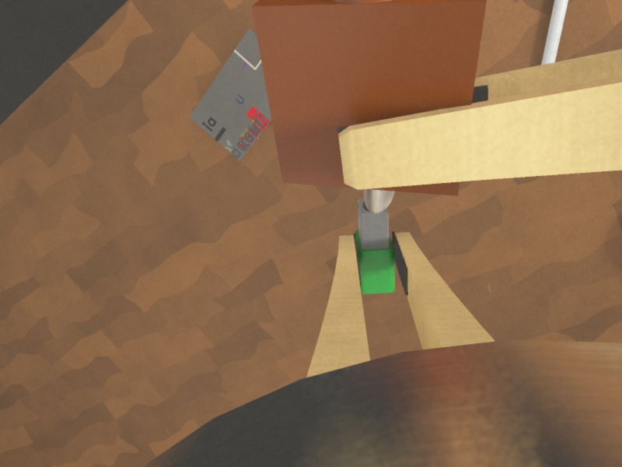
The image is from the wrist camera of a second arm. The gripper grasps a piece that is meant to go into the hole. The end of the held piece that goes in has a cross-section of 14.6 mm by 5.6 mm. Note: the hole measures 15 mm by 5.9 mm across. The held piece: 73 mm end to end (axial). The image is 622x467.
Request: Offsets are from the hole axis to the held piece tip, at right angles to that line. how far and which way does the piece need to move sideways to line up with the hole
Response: 2.0 mm left

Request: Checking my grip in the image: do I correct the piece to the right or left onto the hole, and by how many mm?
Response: Left, 2.0 mm

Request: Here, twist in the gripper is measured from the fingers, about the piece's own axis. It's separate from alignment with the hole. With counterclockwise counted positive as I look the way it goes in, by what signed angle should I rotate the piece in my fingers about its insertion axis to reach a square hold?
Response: 14°

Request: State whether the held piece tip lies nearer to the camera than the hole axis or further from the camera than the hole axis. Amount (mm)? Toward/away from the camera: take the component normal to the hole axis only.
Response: nearer, 57.7 mm

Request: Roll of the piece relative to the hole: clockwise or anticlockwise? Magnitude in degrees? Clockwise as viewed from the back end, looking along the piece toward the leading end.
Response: clockwise, 14°

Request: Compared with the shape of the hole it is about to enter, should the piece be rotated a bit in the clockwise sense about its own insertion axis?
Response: No

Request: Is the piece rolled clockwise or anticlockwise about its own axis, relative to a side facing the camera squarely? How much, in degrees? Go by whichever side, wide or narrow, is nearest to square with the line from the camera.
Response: clockwise, 9°

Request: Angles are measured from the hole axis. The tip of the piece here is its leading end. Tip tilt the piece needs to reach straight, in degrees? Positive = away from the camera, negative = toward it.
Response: -20°

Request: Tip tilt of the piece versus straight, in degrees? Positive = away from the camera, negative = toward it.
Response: +20°
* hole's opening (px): (372, 205)
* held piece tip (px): (380, 191)
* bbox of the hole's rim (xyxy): [362, 199, 381, 212]
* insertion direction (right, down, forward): [0.07, 0.94, 0.33]
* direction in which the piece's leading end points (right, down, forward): [0.09, 0.77, 0.63]
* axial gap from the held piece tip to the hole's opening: 19.4 mm
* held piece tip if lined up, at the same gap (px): (370, 143)
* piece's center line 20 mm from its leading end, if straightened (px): (377, 80)
